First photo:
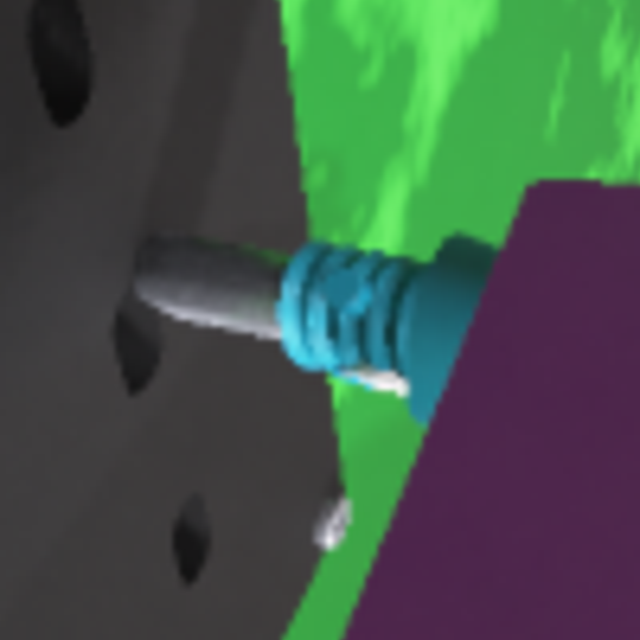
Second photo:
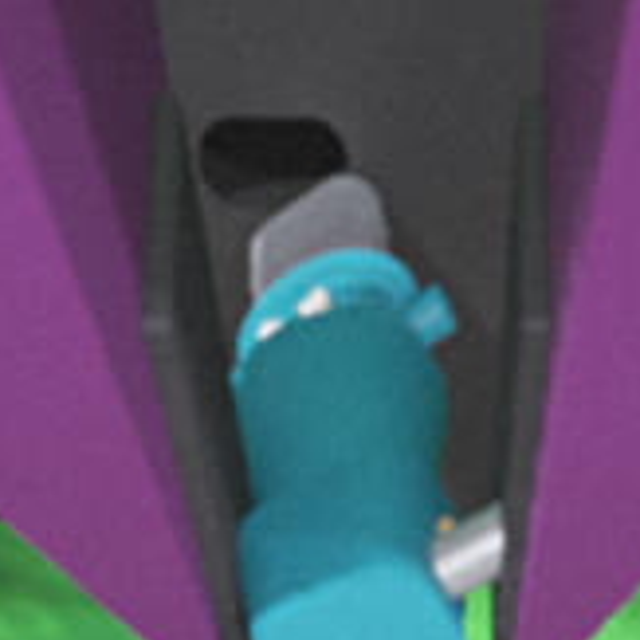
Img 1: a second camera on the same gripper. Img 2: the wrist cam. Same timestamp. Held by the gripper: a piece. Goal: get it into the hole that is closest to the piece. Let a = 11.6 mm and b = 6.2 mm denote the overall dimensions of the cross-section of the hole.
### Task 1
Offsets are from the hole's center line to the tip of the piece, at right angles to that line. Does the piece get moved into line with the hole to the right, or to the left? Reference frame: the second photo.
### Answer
left
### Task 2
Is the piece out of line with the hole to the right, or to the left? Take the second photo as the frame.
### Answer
right
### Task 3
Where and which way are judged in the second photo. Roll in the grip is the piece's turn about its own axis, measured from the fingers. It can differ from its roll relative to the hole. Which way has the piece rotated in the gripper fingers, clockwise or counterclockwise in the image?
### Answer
Counterclockwise
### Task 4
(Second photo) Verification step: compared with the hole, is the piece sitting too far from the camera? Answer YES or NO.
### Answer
YES
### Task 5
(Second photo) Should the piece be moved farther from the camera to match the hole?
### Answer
No
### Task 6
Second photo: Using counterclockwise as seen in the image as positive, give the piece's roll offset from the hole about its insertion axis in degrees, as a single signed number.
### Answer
29.3
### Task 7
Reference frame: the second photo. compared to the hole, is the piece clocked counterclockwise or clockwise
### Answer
counterclockwise
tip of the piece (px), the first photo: x=166, y=274
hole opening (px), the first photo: x=138, y=338
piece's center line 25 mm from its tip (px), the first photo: x=453, y=330
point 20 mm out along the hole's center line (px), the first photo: x=369, y=400
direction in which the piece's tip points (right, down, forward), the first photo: [-0.96, -0.18, 0.21]
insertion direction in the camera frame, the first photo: [-0.96, -0.24, 0.13]
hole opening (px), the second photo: x=273, y=163
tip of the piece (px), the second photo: x=317, y=234
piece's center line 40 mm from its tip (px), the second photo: x=353, y=572
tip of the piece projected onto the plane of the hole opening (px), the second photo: x=317, y=230
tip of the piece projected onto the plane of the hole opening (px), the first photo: x=159, y=272
